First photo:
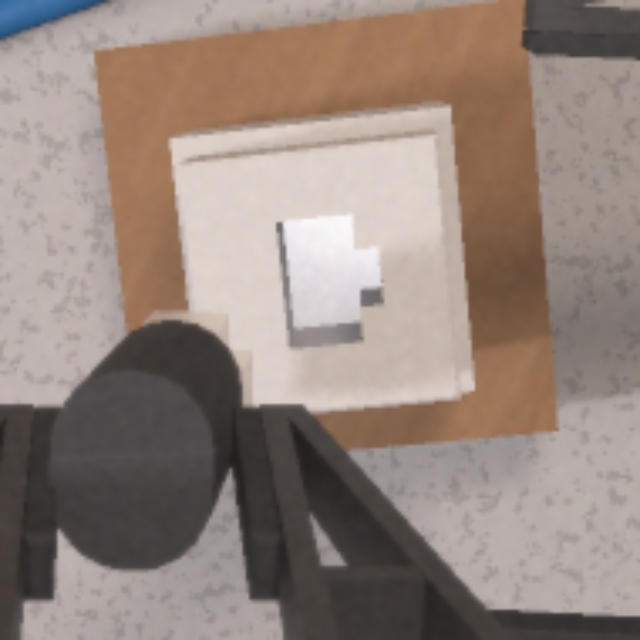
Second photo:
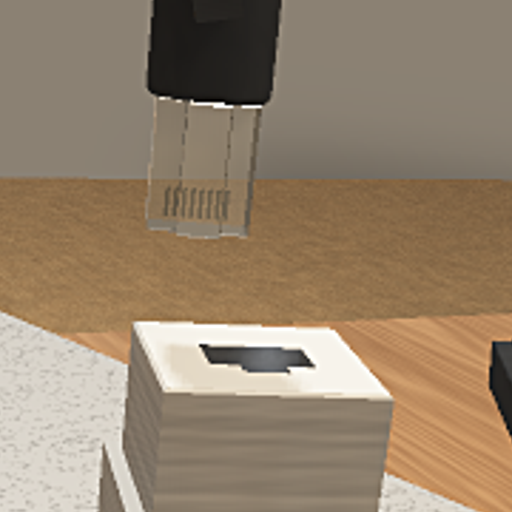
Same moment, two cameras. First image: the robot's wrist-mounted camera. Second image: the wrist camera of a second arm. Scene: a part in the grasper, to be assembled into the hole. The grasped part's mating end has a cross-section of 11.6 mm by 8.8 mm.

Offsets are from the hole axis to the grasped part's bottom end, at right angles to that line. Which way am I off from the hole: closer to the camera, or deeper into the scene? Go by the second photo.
Deeper into the scene.
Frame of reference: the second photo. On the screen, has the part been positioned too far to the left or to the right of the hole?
It has been positioned too far to the left.
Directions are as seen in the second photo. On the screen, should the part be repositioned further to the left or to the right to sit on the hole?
It should be repositioned further to the right.
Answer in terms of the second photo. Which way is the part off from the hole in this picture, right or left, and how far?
Left, 8.4 mm
